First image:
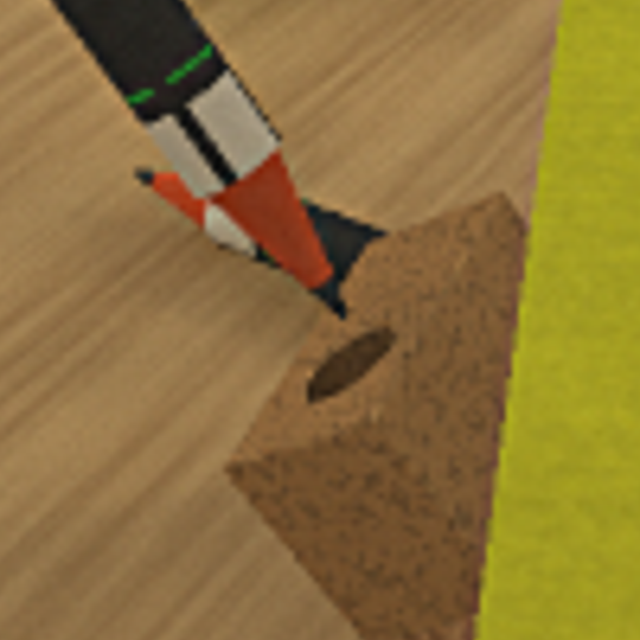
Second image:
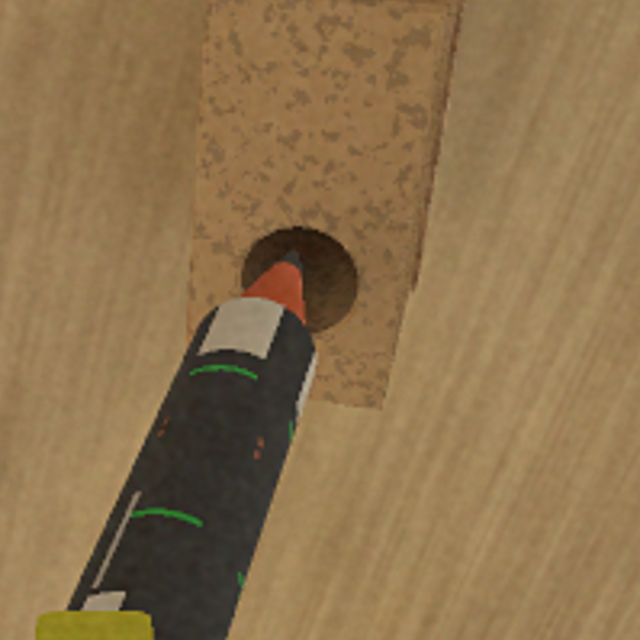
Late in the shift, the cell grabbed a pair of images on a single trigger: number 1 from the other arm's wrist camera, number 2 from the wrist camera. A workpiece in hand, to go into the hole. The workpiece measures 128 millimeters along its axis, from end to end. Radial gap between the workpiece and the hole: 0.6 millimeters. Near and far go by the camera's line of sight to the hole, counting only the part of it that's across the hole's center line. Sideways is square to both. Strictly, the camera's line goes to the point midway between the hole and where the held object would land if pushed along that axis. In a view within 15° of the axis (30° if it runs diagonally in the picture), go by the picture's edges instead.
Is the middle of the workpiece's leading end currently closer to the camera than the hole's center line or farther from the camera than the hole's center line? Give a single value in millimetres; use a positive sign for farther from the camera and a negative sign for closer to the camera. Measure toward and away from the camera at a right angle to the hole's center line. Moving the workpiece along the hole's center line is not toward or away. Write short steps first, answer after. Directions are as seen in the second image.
The second image: leading end at [293, 255], hole at [298, 284]
The first image: leading end at [345, 316], hole at [348, 360]
Let g be the gap along the axis, d the offset away from the second image's camera, and s the offset to the right in the second image
s ≈ -1.9 mm
In the second image it looks -3.4 mm out along the axis: 0.49 g + 0.87 d + 0.01 s = -3.4
In the first image it looks 5.7 mm out along the axis: 0.93 g - 0.21 d - 0.3 s = 5.7
Solving: g = 4.1 mm, d = -6.2 mm
Answer: -6.2

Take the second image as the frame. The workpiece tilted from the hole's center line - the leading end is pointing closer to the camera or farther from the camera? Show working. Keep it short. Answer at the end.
If it were straight, the workpiece would be seen about 28° from end-on
It's seen about 26° from end-on
Its rear end leans 28 - 26 = 2° closer to the camera, so its leading end points farther from the camera
Answer: Farther

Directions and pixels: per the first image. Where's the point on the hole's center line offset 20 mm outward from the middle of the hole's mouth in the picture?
[272, 262]

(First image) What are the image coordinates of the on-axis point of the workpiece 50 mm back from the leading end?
[156, 54]

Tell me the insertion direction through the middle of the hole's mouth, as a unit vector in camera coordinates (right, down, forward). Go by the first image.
[0.51, 0.78, 0.35]

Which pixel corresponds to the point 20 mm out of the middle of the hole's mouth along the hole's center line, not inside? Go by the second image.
[274, 357]

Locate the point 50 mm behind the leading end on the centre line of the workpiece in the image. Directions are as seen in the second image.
[219, 442]

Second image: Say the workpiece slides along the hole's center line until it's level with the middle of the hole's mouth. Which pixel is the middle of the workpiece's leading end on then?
[298, 242]

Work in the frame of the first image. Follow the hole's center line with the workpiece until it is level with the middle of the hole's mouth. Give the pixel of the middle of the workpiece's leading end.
[360, 336]

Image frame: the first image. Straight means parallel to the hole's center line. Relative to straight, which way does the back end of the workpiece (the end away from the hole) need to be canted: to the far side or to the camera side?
Camera side

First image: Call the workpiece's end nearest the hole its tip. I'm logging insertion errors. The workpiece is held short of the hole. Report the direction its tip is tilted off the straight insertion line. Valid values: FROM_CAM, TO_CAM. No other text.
TO_CAM
